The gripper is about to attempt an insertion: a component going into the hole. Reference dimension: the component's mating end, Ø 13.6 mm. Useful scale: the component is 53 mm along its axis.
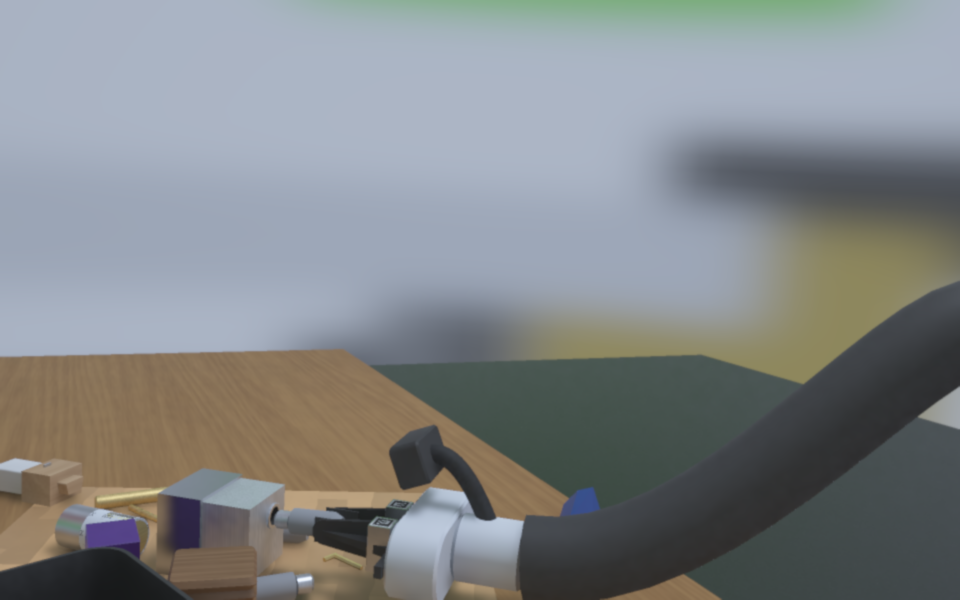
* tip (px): [276, 518]
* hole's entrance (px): [274, 515]
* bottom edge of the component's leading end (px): [275, 525]
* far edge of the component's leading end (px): [279, 519]
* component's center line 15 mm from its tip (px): [295, 520]
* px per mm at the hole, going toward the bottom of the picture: 1.4
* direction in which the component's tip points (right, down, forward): [-0.97, -0.04, 0.24]
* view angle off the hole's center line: 66°
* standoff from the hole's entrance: 4.6 mm
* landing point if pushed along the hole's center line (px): [271, 518]
